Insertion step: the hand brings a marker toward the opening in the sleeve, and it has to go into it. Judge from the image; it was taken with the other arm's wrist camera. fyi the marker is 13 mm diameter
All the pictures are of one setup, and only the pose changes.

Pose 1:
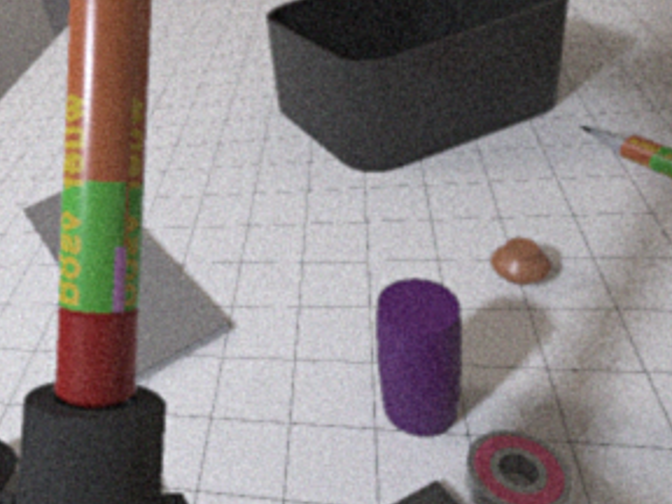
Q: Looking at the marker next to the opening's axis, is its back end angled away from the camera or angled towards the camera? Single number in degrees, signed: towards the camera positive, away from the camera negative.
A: 3
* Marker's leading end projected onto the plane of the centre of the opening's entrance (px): (95, 397)

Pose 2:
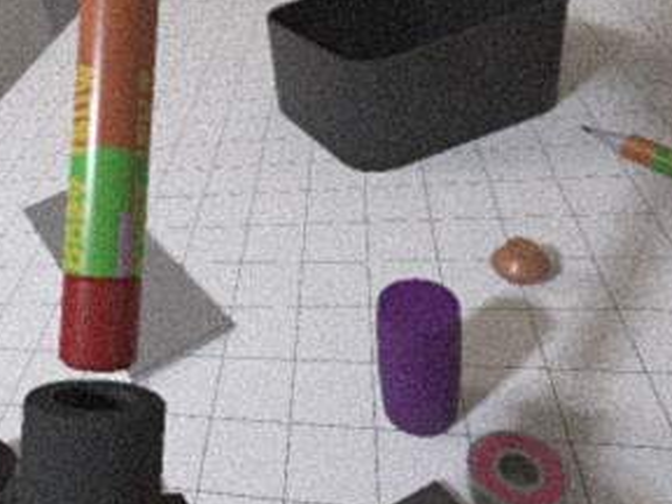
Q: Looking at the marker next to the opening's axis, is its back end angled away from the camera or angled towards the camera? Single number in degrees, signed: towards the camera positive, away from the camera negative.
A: 0
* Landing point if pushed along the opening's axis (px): (95, 397)

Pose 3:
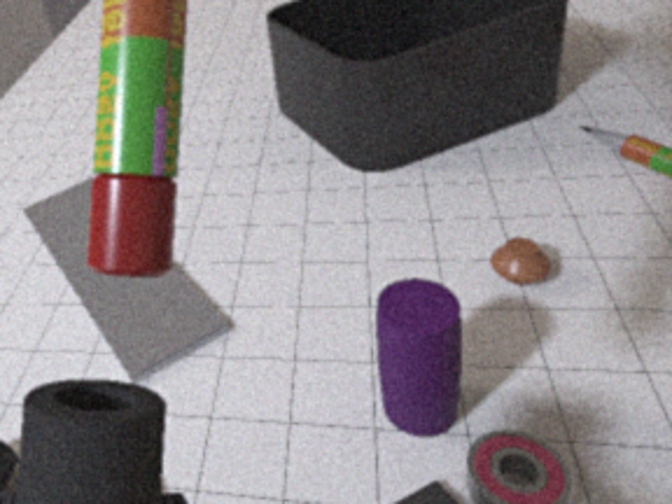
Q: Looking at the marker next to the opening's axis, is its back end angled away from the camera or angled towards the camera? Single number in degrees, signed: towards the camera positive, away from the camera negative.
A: 0
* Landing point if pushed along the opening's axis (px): (120, 413)

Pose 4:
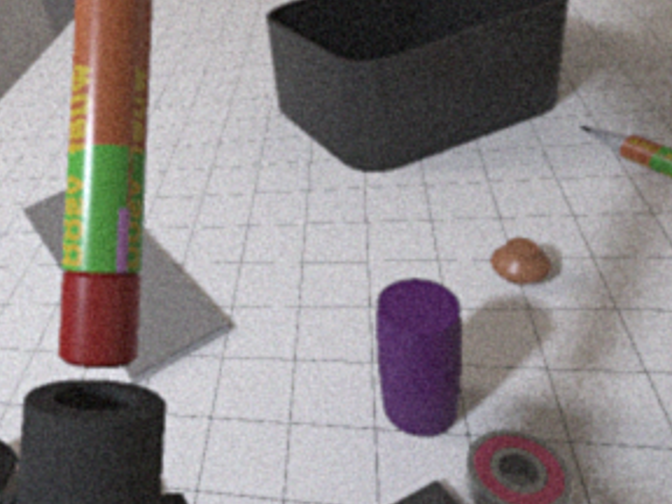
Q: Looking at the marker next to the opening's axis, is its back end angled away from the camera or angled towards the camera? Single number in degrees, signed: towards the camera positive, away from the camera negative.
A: -2
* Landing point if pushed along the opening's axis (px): (95, 397)

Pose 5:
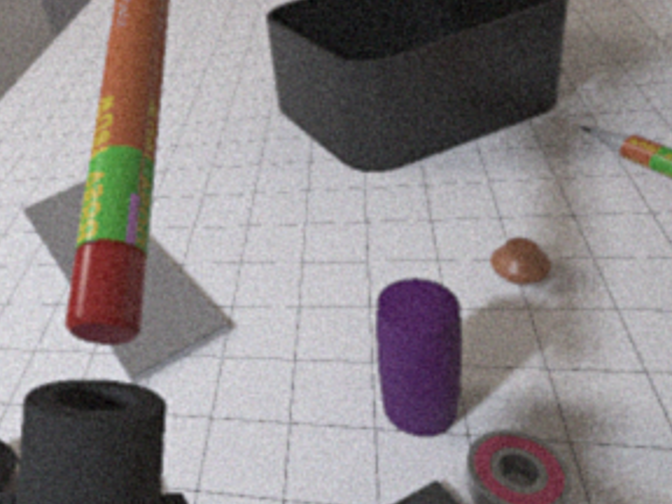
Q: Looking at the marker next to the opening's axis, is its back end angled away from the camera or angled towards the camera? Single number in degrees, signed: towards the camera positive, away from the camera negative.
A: -30
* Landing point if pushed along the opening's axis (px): (98, 390)

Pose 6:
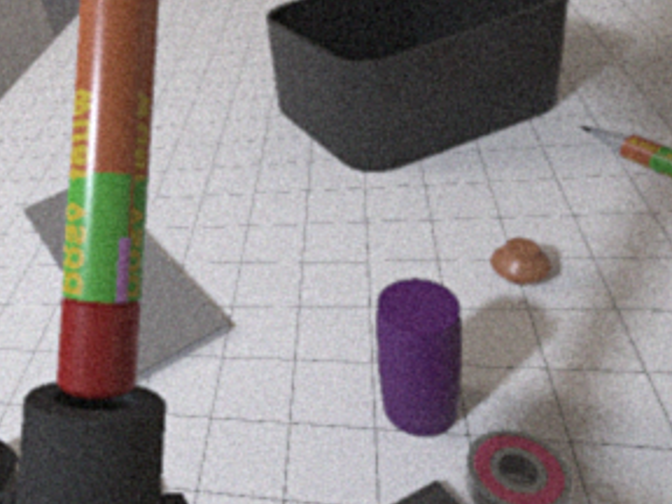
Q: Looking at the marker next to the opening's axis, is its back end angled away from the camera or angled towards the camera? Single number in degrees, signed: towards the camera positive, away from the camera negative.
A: 0
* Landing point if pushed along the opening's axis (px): (95, 397)

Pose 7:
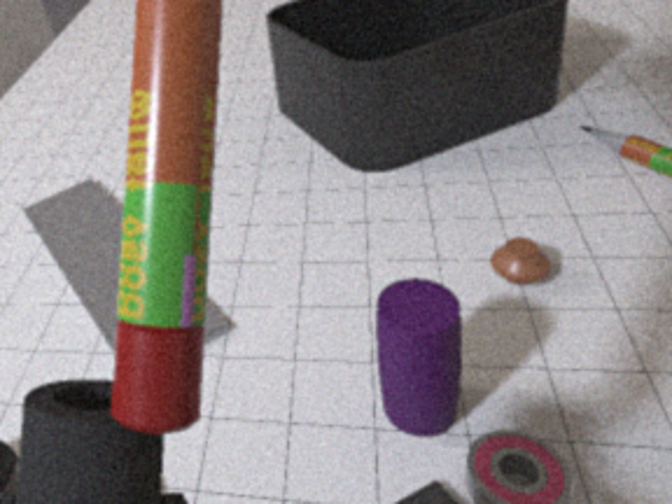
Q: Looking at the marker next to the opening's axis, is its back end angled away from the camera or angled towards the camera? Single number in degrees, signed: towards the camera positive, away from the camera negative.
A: 0
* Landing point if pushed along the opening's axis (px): (155, 421)

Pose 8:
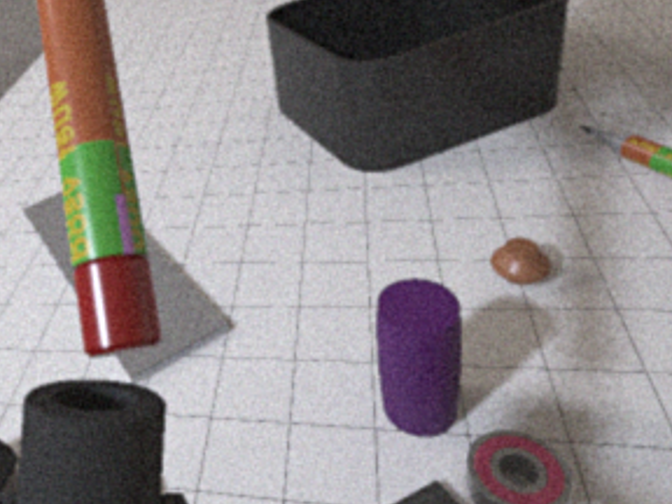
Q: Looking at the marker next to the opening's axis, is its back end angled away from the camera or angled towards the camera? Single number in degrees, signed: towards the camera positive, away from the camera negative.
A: -17
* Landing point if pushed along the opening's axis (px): (121, 399)
